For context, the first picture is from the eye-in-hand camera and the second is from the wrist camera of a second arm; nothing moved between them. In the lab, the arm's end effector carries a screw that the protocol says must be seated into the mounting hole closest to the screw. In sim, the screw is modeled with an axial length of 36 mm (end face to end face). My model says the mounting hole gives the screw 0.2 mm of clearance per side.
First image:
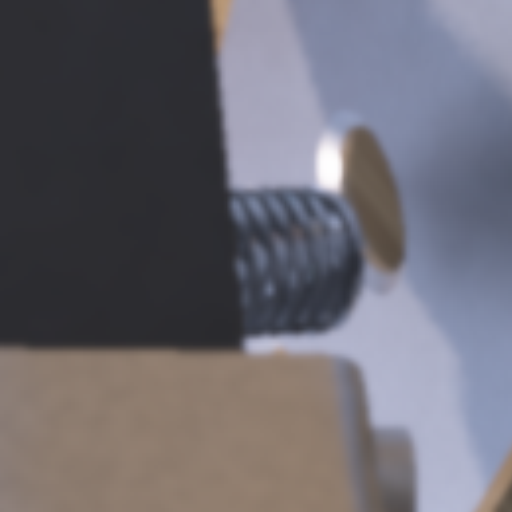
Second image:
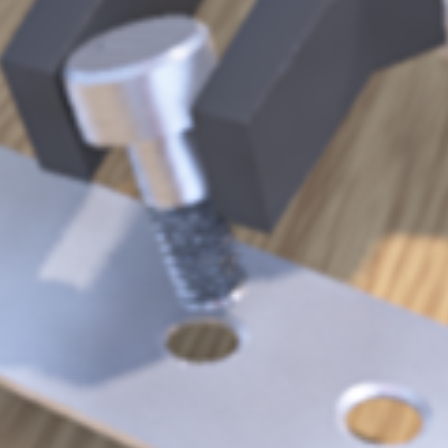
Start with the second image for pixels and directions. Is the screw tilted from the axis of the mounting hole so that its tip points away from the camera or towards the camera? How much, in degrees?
10° towards

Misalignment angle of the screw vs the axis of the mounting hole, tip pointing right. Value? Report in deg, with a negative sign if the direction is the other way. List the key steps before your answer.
Tip at (214, 292)
30 mm back along its center line: (147, 87)
If it were straight, that would be at (210, 95)
The difference has a component of 63.7 px left
At about 8.02 px/mm, that's 63.7 / 8.02 = 7.9 mm
Its back end leans asin(7.9 / 30) = 15° that way, so its tip points right
So: 15

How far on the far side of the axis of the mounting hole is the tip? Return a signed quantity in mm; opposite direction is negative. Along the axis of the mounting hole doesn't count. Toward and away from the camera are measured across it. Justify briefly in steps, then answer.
The second image: tip at (214, 292), mounting hole at (202, 335)
The first image: tip at (323, 260), mounting hole at (361, 203)
Let g be the gap along the axis, d the offset away from the second image's camera, and s the offset to the right in the second image
s ≈ 1.8 mm
In the second image it looks 5.7 mm out along the axis: 0.79 g + 0.61 d = 5.7
In the first image it looks 3.2 mm out along the axis: 0.92 g - 0.36 d + 0.15 s = 3.2
Solving: g = 4.5 mm, d = 3.5 mm
So: 3.5

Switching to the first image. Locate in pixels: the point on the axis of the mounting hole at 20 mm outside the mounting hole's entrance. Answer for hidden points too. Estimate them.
(81, 274)

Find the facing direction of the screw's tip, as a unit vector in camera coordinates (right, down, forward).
[0.89, -0.06, 0.46]

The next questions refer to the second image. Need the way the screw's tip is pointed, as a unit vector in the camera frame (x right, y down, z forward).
[0.24, 0.84, 0.49]

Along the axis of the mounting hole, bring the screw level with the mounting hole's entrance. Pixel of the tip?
(215, 320)

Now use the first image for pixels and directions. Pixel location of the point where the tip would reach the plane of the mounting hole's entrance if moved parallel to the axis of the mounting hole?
(386, 244)
